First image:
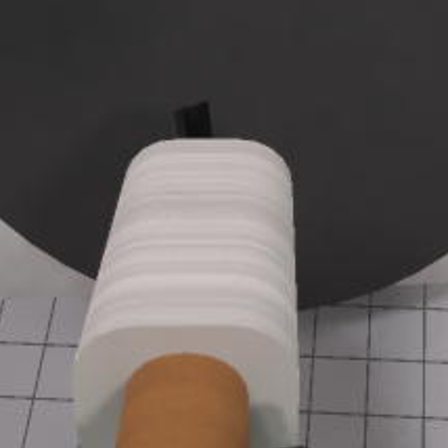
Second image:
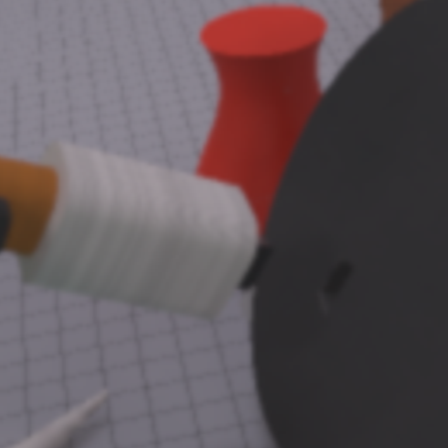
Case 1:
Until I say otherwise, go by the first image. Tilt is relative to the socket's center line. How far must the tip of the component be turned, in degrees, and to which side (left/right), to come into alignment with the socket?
4 degrees, right
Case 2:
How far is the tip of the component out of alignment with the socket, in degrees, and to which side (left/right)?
4 degrees, left
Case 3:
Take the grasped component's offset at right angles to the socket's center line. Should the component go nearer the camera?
No
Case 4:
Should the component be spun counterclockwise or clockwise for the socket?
Counterclockwise
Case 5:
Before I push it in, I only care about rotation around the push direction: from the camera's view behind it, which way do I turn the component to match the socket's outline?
Counterclockwise
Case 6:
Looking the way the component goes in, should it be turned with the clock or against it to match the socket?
Against it
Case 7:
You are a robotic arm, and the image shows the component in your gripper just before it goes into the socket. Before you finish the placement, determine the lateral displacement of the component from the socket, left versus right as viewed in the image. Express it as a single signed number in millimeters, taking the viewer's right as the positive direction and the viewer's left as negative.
+6 mm
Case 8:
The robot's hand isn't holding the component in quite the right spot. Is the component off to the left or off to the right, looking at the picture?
It's off to the right.
